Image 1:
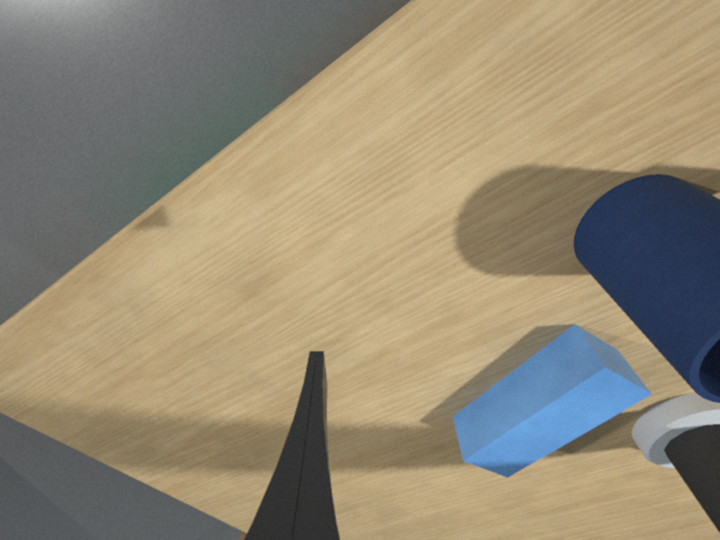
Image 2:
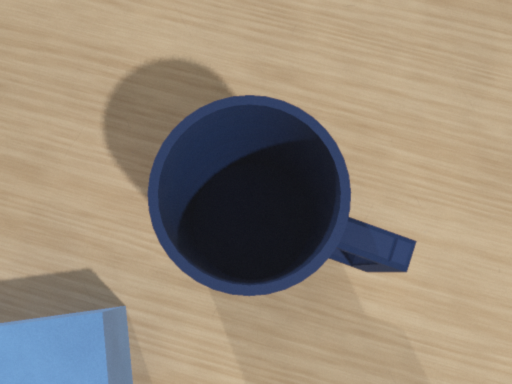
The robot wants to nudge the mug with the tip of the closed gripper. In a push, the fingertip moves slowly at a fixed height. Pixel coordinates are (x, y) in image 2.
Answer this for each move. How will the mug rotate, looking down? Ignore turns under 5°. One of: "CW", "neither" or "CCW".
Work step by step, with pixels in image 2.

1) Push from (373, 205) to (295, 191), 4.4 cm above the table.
Center of mass: (264, 216)
Looking along the push, its line passes 1.4 cm right of the center of mass.
Pushing on the right turns it counterclockwise.
Answer: CCW
